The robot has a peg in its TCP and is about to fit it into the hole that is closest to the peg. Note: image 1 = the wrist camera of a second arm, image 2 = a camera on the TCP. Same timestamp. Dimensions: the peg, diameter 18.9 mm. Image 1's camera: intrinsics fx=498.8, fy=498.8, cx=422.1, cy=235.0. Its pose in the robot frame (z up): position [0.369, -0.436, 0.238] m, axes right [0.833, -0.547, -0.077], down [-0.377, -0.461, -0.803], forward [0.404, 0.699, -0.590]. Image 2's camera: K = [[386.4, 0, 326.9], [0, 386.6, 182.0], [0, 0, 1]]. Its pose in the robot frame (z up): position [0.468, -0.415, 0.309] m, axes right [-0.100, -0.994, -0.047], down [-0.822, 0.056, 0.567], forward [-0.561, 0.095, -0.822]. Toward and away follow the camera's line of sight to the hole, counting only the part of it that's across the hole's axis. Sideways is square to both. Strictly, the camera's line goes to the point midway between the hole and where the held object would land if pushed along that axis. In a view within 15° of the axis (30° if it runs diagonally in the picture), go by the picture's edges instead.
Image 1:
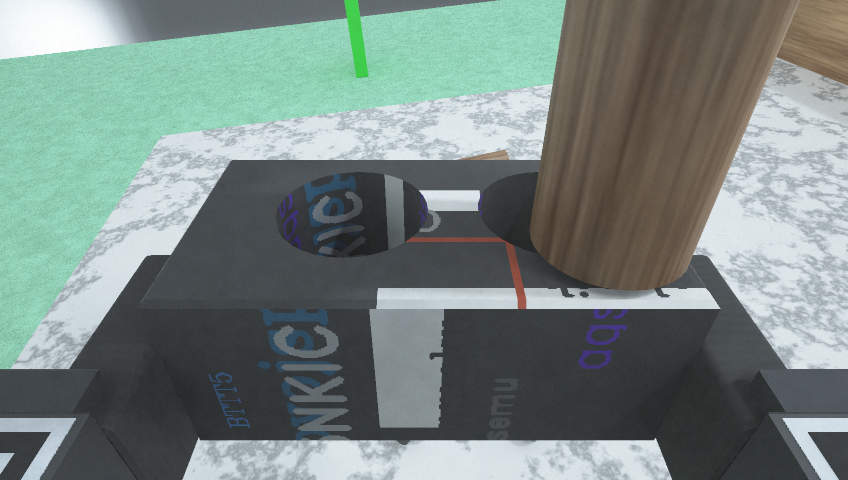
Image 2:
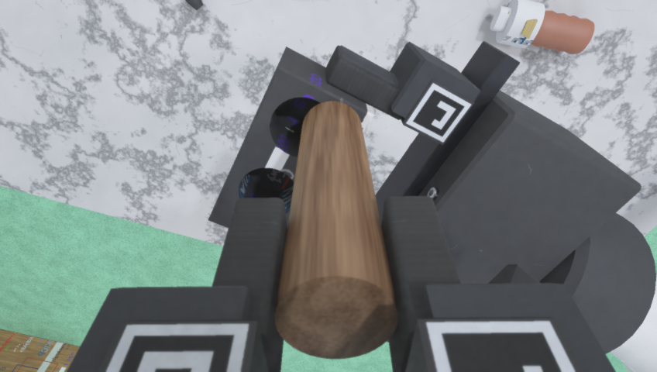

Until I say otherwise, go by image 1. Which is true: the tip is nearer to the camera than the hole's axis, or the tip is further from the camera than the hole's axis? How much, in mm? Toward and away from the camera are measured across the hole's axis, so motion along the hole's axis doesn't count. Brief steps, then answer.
Image 1: tip at (607, 237), hole at (553, 209)
Image 2: tip at (332, 129), hole at (302, 128)
Let g be the gap along the axis, d the offset away from image 1's camera, and s the offset to the right in image 1
s ≈ 7.3 mm
In image 1 it looks -2.3 mm out along the axis: 0.84 g + 0.54 d - 0.03 s = -2.3
In image 2 it looks -1.1 mm out along the axis: 0.4 g - 0.58 d - 0.71 s = -1.1
Solving: g = 1.4 mm, d = -6.1 mm
Final answer: 6.1 mm nearer
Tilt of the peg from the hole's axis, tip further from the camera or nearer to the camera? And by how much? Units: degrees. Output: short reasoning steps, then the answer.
If it were straight, the peg would be seen about 55° from end-on
It's seen about 55° from end-on
Its back end leans 55 - 55 = 0°
Final answer: 0°
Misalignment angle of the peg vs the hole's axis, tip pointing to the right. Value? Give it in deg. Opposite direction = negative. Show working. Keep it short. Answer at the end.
Tip at (607, 237)
20 mm back along its center line: (651, 77)
If it were straight, that would be at (651, 77)
The difference has a component of 0.0 px to the left
At about 10.82 px/mm, that's 0.0 / 10.82 = 0.0 mm
Its back end leans asin(0.0 / 20) = 0° that way
Final answer: 0
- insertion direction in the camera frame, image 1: [0.00, 0.80, 0.60]
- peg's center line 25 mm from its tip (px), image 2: (332, 167)
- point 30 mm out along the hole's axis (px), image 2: (295, 175)
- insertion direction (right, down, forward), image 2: [0.00, -0.51, 0.86]
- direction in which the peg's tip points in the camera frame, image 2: [0.00, -0.51, 0.86]
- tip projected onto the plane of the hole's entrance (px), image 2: (331, 128)
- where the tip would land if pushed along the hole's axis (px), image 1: (604, 246)
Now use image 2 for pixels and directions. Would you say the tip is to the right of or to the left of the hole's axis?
right
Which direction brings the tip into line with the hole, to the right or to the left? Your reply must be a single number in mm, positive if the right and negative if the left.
-9.5
